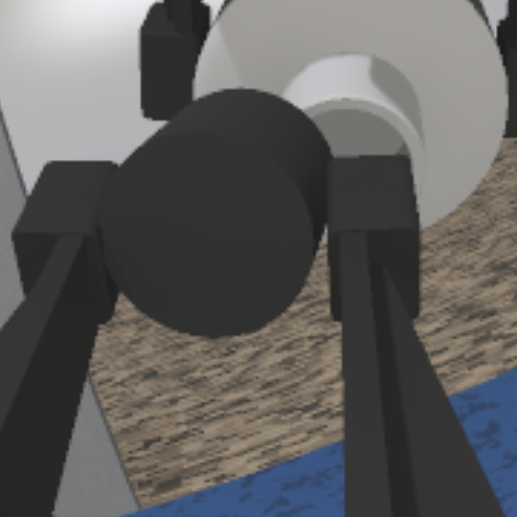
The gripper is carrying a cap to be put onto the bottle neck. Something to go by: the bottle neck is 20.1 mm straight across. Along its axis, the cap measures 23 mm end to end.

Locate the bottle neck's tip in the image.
(347, 169)
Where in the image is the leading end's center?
(244, 178)
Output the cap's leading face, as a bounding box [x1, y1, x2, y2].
[155, 88, 336, 263]
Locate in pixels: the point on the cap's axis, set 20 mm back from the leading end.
(209, 228)
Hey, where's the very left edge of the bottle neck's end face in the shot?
(271, 157)
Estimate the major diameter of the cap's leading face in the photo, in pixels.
185 px
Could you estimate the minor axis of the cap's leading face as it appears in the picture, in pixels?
171 px
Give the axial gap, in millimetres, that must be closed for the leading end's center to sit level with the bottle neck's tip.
2.1 mm
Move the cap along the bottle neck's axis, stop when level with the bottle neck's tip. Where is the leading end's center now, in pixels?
(246, 170)
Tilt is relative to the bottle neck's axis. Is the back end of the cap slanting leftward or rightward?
It slants leftward.
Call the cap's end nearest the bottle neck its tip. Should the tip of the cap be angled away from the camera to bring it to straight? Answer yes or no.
no
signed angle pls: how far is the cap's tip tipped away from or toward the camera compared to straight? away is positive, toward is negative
+8.5°
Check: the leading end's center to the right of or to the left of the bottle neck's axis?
Left
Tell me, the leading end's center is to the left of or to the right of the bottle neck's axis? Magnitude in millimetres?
Left, 12.5 mm
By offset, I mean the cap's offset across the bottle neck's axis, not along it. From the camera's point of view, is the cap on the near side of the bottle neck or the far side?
The far side.
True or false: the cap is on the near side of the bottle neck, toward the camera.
False
